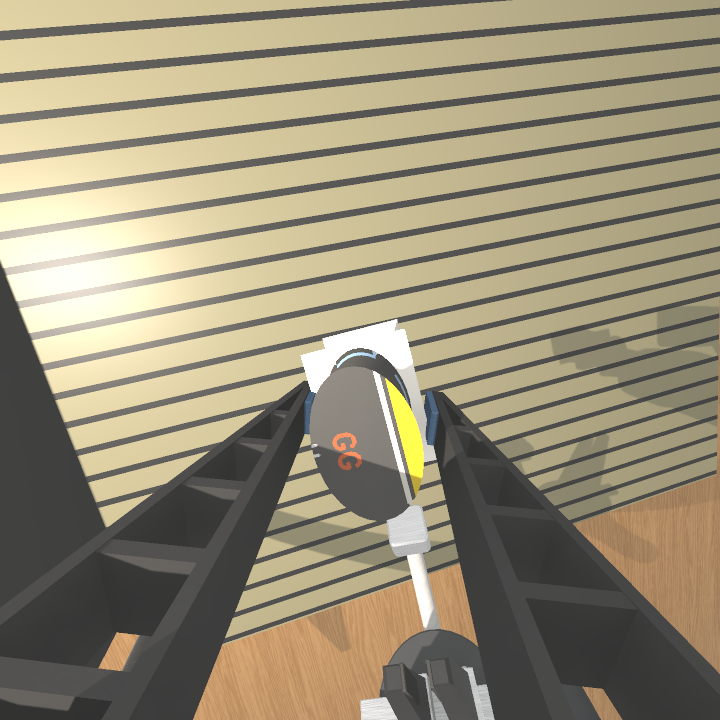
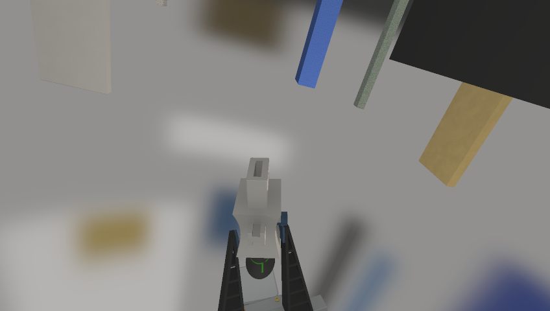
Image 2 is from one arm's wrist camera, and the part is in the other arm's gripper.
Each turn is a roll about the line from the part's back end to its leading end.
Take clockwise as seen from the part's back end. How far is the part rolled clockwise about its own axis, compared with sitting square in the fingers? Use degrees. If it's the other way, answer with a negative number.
-19

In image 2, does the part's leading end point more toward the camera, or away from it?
Toward
